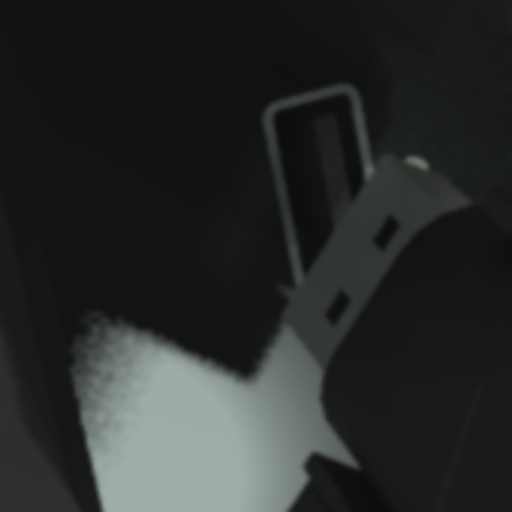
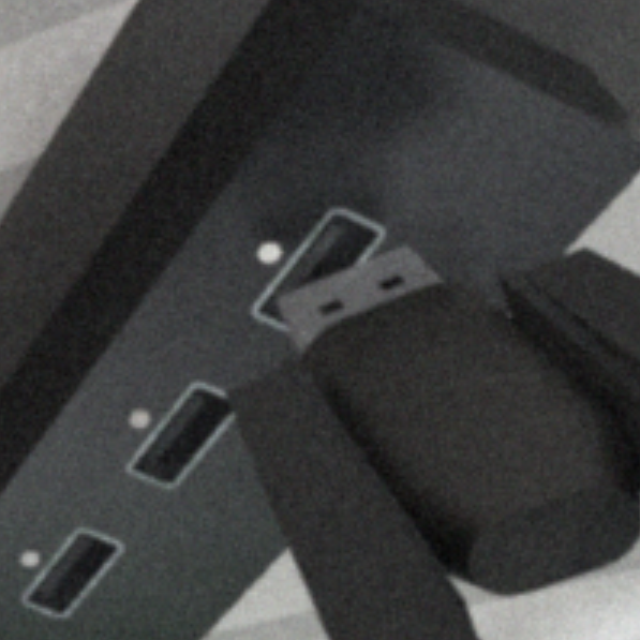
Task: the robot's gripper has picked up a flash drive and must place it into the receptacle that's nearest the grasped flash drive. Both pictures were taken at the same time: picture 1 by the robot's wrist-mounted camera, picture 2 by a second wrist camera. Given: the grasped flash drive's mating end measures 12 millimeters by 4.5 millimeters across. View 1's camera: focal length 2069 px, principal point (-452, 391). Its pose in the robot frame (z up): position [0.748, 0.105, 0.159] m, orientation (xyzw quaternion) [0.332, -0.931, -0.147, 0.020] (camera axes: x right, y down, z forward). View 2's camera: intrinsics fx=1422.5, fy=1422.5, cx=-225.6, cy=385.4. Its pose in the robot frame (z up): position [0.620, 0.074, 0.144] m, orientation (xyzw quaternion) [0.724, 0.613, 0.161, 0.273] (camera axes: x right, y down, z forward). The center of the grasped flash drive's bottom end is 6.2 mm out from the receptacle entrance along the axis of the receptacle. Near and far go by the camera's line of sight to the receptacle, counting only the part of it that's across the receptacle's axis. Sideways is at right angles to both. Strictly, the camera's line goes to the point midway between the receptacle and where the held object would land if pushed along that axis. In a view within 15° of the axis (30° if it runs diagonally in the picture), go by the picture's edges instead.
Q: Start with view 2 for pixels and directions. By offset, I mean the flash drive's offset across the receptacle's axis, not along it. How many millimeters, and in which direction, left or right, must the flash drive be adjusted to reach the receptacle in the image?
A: 1.9 mm, left
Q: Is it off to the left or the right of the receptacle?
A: right
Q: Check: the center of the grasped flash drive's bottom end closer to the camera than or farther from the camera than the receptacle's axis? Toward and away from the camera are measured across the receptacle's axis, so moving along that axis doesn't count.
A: Closer
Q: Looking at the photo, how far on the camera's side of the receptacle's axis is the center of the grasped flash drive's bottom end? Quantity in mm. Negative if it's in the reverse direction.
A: 1.2
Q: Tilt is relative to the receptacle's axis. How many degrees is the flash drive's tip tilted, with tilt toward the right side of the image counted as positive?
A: -8.2°
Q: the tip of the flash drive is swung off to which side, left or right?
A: left
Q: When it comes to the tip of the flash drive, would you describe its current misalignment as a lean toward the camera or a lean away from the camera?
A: Away
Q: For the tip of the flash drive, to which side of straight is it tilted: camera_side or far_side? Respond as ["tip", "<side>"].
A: ["tip", "far_side"]
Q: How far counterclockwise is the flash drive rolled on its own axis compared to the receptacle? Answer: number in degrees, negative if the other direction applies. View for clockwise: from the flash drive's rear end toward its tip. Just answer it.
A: -39.4
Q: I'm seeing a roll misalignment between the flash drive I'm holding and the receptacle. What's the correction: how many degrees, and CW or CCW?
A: 39.4° CCW
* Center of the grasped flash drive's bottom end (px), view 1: (361, 247)
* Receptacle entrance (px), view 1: (327, 193)
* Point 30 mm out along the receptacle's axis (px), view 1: (503, 308)
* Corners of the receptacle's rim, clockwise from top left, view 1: (270, 111), (349, 90), (383, 274), (306, 294)
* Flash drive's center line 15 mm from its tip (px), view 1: (454, 351)
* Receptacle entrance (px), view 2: (316, 273)
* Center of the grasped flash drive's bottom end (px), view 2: (347, 291)
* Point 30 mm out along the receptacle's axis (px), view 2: (394, 475)
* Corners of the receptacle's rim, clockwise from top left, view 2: (335, 210), (381, 232), (299, 331), (255, 311)
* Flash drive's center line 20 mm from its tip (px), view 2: (430, 391)
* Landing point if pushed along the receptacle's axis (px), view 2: (332, 255)
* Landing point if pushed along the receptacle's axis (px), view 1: (331, 226)
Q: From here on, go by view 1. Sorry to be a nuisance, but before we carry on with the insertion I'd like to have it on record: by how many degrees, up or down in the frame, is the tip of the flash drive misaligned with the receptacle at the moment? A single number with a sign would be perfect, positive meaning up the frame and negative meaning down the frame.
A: +9.9°
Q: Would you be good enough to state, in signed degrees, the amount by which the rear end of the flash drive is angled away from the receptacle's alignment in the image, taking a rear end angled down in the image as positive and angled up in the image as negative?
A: +9.9°
